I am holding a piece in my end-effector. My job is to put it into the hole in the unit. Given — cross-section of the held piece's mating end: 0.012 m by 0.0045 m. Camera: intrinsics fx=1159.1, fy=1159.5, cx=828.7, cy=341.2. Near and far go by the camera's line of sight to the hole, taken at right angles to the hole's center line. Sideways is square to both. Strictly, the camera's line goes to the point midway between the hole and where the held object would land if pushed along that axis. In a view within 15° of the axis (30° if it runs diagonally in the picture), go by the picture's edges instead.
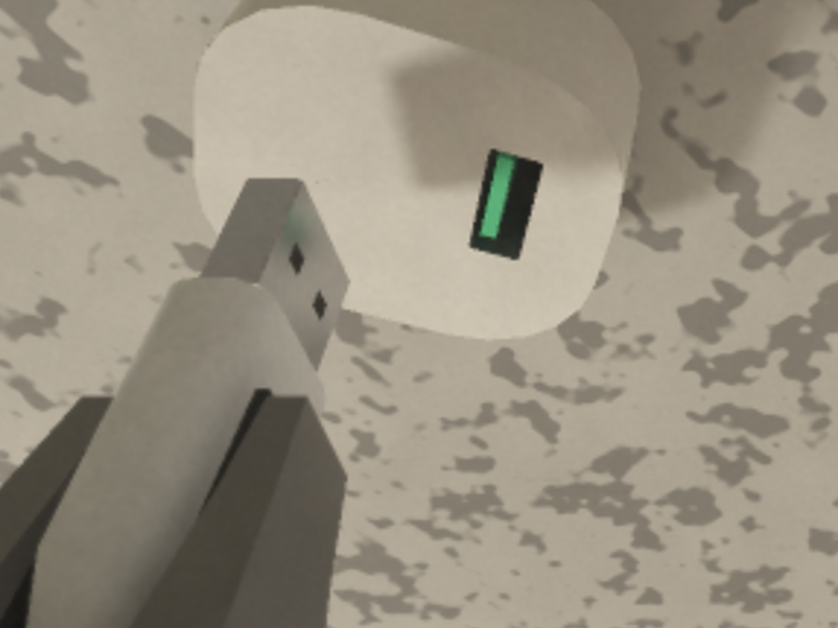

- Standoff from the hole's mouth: 9 mm
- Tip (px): (301, 231)
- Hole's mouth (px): (504, 207)
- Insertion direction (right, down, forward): [-0.01, -0.72, 0.70]
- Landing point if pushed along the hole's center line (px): (334, 163)

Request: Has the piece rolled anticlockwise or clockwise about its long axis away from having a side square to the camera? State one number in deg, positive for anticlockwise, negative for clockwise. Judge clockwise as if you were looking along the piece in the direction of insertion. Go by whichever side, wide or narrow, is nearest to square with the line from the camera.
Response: 33

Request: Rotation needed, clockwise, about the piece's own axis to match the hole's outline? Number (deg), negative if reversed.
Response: 21

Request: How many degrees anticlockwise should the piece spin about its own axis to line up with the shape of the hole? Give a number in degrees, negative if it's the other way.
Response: -21
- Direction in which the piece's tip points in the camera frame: [0.00, -0.77, 0.64]
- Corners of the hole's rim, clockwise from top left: (489, 147), (544, 163), (518, 261), (468, 247)
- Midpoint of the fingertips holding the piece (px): (224, 428)

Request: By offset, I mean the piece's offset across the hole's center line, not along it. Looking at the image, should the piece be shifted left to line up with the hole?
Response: No

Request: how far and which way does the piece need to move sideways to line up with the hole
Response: 15 mm right

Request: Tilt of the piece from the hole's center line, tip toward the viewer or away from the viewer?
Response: Toward

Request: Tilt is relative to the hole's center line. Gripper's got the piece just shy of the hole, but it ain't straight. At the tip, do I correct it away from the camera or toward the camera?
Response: Away
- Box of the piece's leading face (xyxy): [245, 176, 352, 281]
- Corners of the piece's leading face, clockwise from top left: (245, 176), (303, 176), (352, 281), (299, 281)
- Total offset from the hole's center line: 15 mm
